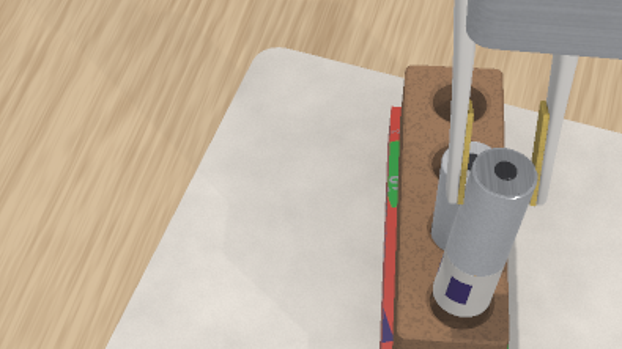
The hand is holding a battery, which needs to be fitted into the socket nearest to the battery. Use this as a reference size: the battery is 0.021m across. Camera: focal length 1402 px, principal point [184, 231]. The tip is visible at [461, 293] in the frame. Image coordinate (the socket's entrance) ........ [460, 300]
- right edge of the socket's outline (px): [490, 306]
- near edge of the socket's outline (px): [455, 325]
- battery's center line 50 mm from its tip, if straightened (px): [477, 208]
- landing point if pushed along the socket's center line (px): [460, 300]

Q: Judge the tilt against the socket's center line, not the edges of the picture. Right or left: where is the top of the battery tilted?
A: right

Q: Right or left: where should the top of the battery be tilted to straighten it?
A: left
